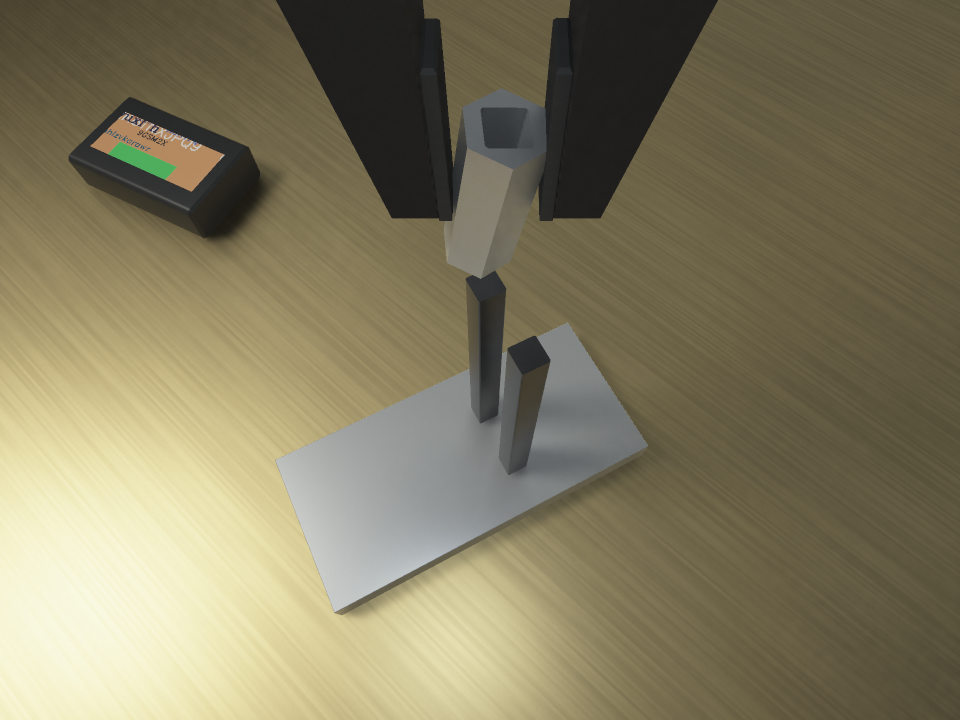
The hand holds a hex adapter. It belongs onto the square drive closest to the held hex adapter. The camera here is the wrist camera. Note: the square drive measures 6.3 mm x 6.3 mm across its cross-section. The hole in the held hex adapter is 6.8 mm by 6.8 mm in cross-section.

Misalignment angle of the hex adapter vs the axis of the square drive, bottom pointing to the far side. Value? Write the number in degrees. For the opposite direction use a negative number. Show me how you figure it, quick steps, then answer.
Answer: Bottom at x=476, y=246
30 mm back along its center line: x=504, y=137
If it were straight, that would be at x=475, y=120
The difference has a component of 14.9 px to the near side
At about 5.41 px/mm, that's 14.9 / 5.41 = 2.8 mm
Its top leans asin(2.8 / 30) = 5° that way, so its bottom points to the far side
Final answer: 5
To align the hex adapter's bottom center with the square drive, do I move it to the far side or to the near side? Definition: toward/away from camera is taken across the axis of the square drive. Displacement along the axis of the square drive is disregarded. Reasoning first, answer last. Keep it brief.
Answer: Bottom at x=476, y=246, square drive at x=485, y=284
Gap along the axis ≈ 13.9 mm
Pushed straight on, it lands at x=477, y=286
Its miss has a component of 2.8 px to the near side
Scale that way ≈ 4.25 px/mm
Offset = 2.8 / 4.25 = 0.7 mm
Final answer: Far side
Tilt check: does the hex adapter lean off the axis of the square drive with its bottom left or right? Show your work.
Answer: Bottom at x=476, y=246
30 mm back along its center line: x=504, y=137
If it were straight, that would be at x=475, y=120
The difference has a component of 29.3 px right
At about 7.22 px/mm, that's 29.3 / 7.22 = 4.1 mm
Its top leans asin(4.1 / 30) = 8° that way, so its bottom points left
Final answer: Left
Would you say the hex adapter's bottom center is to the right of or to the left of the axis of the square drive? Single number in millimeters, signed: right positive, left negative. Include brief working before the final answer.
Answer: Bottom at x=476, y=246, square drive at x=485, y=284
Gap along the axis ≈ 13.9 mm
Pushed straight on, it lands at x=477, y=286
Its miss has a component of 8.5 px left
Scale that way ≈ 4.96 px/mm
Offset = 8.5 / 4.96 = 1.7 mm
Final answer: -1.7
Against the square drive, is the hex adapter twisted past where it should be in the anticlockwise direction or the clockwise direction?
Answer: clockwise
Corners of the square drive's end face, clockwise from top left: x=464, y=278, x=492, y=266, x=507, y=289, x=479, y=302
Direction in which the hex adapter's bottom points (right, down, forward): [-0.14, 0.34, 0.93]
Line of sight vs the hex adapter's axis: 31°
